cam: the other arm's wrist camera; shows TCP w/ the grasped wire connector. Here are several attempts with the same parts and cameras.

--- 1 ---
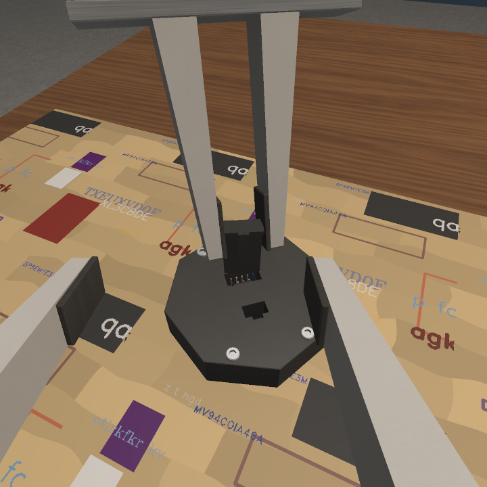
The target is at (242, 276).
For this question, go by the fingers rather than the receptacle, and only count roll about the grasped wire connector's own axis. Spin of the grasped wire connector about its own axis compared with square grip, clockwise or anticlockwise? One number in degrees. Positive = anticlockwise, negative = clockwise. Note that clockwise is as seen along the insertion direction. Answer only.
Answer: -11
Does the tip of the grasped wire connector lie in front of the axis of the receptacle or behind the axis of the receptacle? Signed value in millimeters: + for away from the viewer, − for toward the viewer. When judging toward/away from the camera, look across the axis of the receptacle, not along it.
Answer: 2
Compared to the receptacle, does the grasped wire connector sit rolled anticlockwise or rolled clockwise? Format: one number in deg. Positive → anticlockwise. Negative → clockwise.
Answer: -11
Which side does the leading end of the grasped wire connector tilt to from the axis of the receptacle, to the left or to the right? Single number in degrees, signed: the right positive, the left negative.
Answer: -1
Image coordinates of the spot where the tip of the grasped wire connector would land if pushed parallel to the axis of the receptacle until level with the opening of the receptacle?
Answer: (241, 273)

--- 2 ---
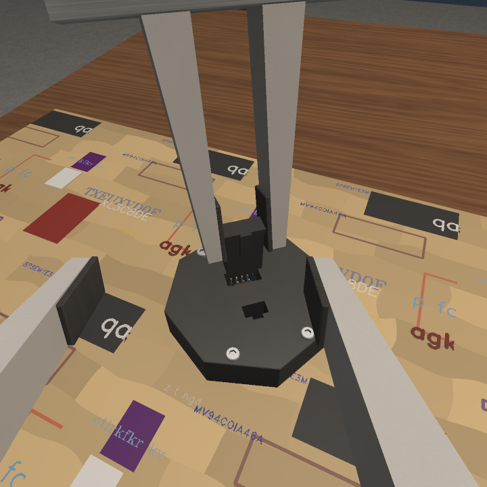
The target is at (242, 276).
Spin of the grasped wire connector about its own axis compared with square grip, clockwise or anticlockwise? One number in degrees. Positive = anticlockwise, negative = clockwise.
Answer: 0
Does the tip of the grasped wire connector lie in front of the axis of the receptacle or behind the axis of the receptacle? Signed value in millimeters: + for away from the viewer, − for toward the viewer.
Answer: 0
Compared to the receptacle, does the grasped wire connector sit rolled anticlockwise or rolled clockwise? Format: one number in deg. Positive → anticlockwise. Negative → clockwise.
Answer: 0
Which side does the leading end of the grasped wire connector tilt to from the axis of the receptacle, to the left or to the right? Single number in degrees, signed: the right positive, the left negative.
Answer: 0
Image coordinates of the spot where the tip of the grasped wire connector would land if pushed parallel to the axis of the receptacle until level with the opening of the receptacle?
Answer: (242, 276)

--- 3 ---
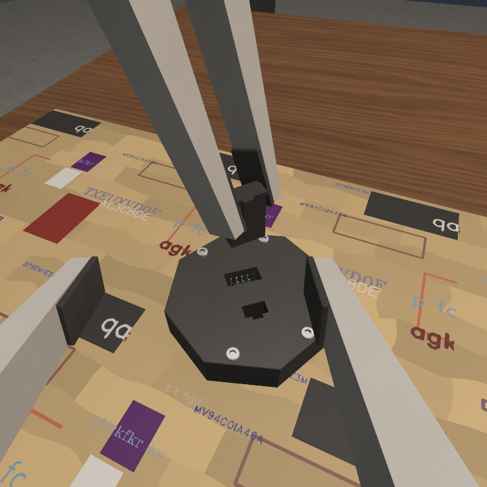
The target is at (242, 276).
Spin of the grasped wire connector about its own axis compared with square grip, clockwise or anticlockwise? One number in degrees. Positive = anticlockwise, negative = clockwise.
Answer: -28
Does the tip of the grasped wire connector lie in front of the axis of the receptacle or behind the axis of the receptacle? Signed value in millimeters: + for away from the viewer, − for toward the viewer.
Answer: 6
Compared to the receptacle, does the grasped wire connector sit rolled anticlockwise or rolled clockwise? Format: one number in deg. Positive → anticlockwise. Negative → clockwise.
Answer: 9
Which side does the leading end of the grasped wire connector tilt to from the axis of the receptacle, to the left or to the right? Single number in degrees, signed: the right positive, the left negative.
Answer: 2
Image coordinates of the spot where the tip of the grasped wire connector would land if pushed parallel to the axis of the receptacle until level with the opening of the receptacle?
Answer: (244, 267)

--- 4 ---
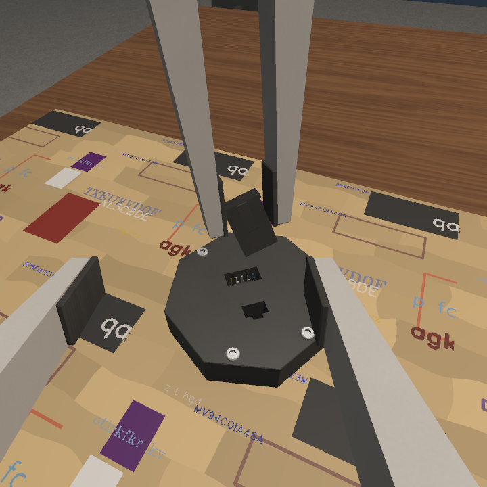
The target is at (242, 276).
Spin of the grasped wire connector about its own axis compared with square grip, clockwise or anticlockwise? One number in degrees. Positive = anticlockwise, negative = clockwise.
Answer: -3
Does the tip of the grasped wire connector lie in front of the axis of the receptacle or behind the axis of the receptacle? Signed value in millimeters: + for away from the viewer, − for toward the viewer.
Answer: 8
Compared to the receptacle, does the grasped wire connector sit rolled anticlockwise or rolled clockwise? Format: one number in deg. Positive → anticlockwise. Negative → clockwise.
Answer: 0
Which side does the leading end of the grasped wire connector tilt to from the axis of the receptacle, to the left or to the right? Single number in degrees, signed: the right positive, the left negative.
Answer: 23
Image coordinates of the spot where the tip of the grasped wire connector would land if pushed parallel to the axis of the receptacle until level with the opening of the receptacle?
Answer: (258, 265)

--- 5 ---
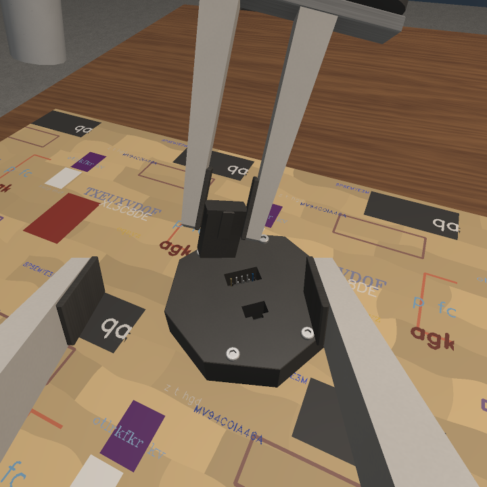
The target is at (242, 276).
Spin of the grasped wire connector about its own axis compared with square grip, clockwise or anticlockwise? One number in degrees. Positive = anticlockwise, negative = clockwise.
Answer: 19
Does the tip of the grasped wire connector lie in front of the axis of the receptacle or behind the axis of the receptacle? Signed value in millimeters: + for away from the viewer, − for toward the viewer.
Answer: 4
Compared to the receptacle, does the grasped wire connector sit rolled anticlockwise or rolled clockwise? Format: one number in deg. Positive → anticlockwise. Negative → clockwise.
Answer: -2
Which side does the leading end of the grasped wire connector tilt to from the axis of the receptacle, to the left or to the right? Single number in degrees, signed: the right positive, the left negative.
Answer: -13
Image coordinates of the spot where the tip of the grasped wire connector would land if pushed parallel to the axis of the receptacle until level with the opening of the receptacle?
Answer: (217, 271)

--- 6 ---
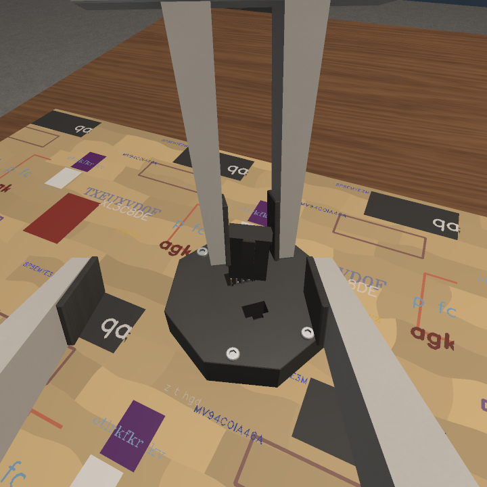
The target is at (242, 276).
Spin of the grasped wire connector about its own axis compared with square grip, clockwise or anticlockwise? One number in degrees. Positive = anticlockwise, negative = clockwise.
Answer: -16
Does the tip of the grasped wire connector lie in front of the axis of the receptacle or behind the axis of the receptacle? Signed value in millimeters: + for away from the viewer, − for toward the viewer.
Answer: -7
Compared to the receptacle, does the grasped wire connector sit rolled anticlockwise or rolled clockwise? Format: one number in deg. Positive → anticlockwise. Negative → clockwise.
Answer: -23
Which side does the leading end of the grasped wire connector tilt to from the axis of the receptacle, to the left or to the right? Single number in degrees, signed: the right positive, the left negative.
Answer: -1
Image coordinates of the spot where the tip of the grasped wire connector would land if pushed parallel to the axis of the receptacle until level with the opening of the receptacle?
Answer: (247, 287)

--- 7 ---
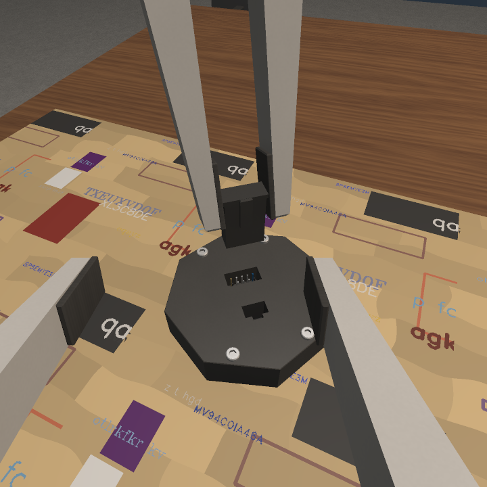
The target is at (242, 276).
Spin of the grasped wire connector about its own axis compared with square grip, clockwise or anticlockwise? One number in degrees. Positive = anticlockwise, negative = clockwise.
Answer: 0
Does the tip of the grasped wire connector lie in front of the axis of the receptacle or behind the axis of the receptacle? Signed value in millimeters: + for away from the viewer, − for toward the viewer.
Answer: 0
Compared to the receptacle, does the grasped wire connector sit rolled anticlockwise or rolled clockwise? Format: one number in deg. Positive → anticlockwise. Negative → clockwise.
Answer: 0
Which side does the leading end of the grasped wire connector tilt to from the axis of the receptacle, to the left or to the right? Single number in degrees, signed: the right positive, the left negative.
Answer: 0
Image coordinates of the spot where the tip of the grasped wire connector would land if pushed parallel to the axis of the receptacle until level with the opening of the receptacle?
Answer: (242, 276)

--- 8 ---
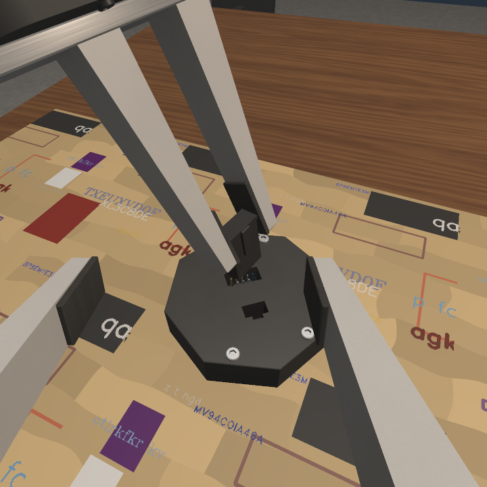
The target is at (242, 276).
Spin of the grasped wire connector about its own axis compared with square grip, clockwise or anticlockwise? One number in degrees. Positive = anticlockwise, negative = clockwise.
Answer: 0
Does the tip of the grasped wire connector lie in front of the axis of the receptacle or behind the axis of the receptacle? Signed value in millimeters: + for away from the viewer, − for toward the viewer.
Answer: -2
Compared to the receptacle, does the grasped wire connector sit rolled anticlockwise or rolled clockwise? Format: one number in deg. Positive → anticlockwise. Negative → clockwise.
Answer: 34
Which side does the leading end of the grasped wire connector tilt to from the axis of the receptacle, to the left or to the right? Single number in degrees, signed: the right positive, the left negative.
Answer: 7
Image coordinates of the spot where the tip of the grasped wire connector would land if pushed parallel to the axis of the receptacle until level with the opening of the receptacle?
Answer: (243, 279)
